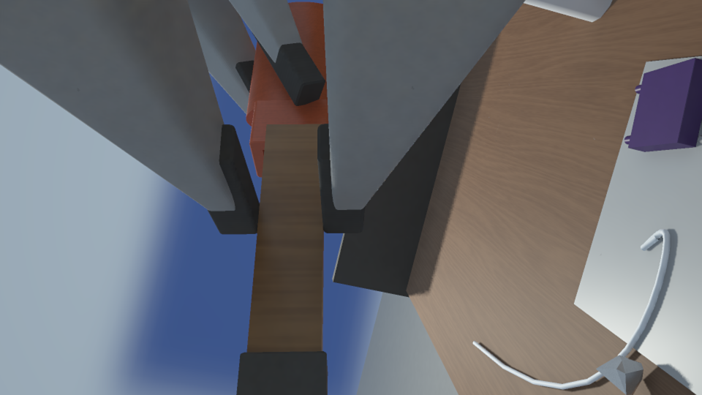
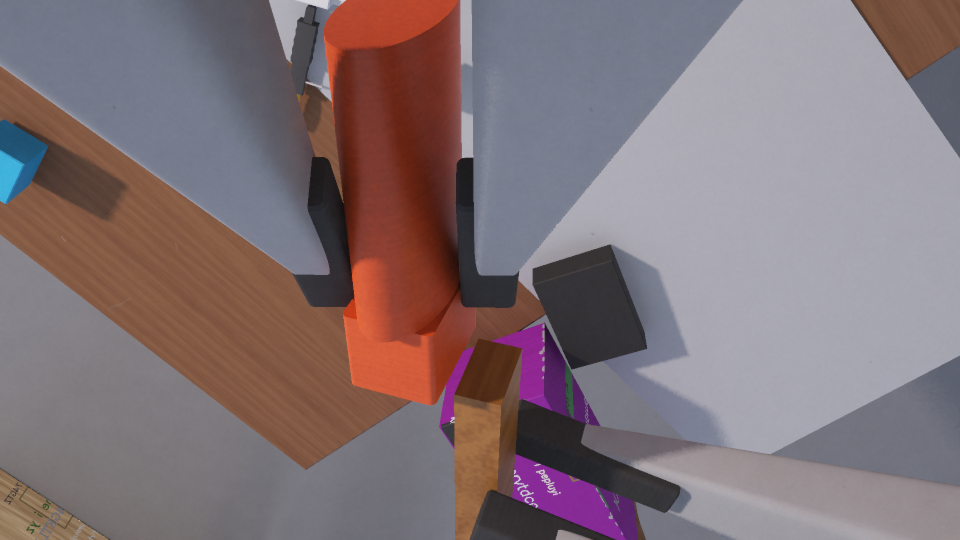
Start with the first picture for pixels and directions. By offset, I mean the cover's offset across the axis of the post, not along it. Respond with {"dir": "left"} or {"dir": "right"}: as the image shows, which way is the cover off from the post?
{"dir": "left"}
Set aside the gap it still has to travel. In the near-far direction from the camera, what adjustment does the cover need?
Move it nearer the camera.
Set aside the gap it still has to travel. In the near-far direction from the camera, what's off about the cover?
It's too far from the camera.
